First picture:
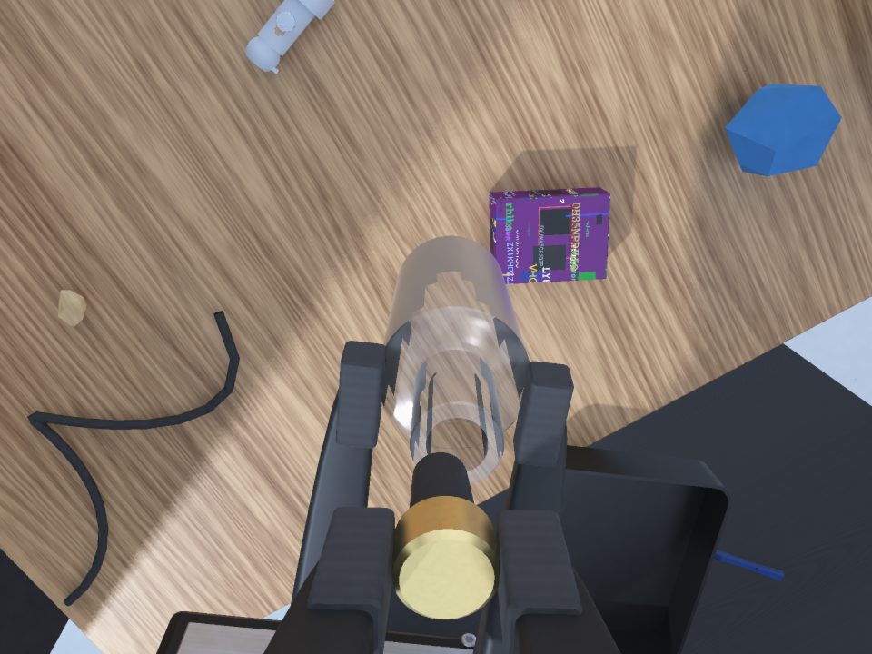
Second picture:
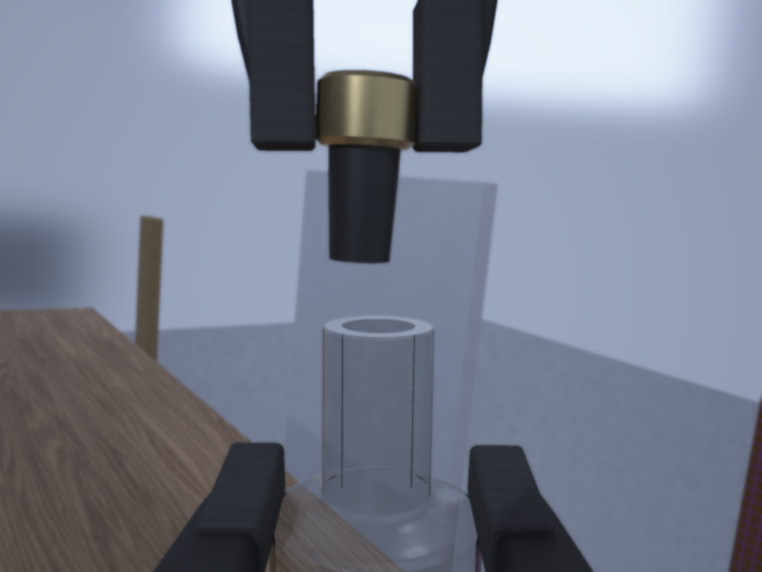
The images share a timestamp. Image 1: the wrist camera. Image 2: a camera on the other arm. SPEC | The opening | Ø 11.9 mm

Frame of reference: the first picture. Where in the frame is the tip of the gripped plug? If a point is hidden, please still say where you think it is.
(439, 476)
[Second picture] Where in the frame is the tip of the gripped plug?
(359, 260)
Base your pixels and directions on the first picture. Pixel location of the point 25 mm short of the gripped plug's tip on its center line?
(446, 567)
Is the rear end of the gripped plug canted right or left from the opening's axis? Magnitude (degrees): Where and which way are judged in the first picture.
right, 2°
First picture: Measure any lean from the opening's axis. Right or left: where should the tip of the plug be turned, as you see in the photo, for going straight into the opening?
right
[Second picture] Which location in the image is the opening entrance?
(378, 325)
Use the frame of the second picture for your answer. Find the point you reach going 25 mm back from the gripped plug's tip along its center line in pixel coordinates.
(367, 97)
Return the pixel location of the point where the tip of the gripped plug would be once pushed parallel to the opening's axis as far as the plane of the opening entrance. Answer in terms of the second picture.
(358, 326)
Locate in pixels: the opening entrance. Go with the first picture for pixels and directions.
(457, 445)
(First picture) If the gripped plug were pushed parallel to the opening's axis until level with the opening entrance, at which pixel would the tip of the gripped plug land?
(440, 447)
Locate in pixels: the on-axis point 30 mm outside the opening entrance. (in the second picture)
(381, 136)
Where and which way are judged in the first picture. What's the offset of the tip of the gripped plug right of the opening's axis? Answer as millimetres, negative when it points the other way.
-3.3
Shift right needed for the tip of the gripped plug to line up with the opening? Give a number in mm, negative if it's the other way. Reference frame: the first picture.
3.3
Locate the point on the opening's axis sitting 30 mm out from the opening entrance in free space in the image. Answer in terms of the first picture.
(461, 540)
